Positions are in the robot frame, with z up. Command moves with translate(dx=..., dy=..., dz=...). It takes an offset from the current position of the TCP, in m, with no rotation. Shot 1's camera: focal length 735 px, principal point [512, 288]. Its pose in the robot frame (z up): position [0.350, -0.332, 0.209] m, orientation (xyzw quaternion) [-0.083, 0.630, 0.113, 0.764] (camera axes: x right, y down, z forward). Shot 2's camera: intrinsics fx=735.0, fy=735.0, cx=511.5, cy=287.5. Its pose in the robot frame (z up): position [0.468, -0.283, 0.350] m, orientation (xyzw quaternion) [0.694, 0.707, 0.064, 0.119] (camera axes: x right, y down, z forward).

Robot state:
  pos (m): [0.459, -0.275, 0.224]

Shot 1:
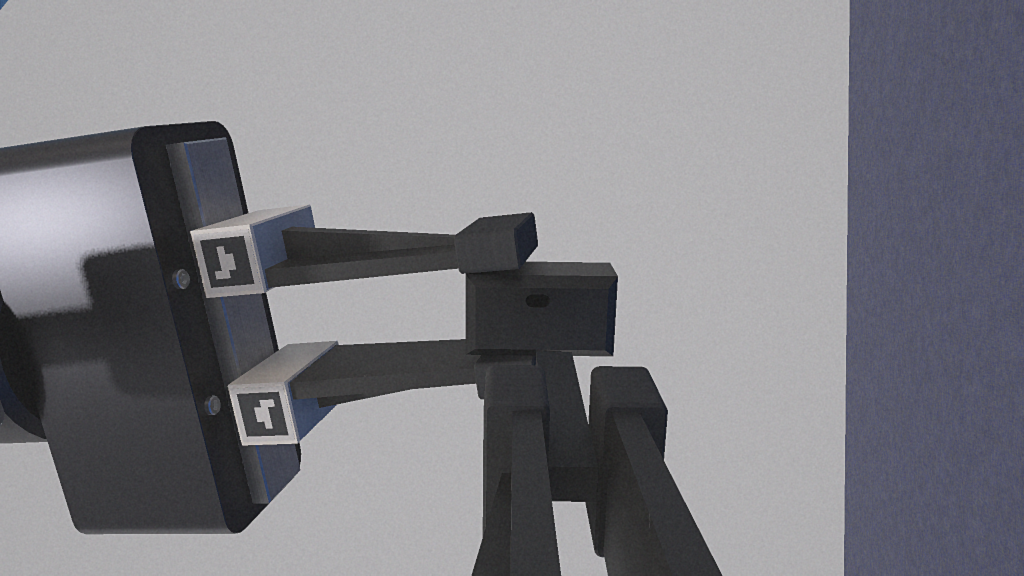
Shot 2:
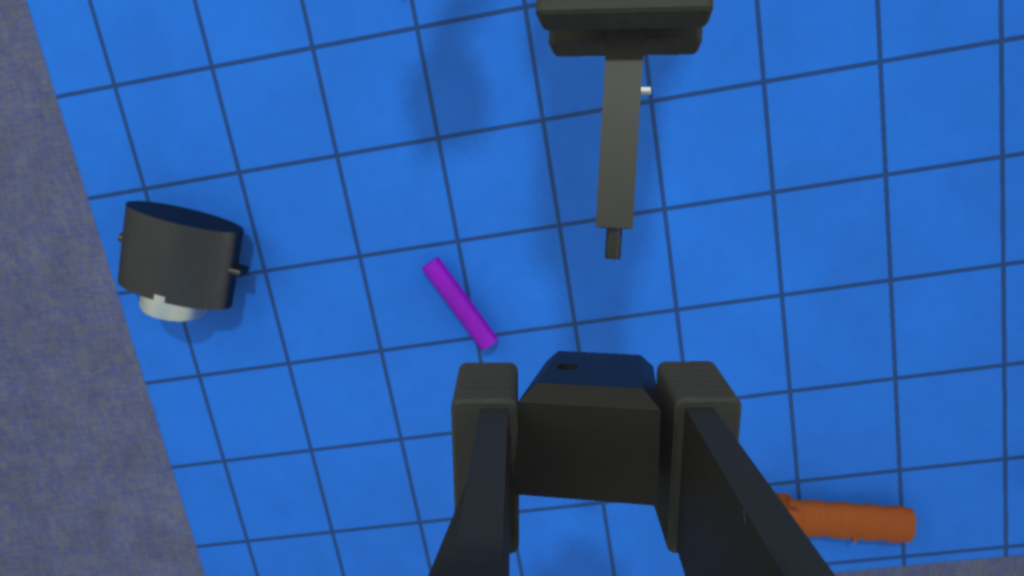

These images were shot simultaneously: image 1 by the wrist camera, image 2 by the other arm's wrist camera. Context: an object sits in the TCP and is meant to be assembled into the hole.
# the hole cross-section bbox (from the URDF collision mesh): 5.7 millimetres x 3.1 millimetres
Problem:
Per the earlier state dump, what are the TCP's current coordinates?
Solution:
[0.459, -0.275, 0.224]

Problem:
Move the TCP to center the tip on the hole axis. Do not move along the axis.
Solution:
translate(dx=0.000, dy=-0.007, dz=0.002)
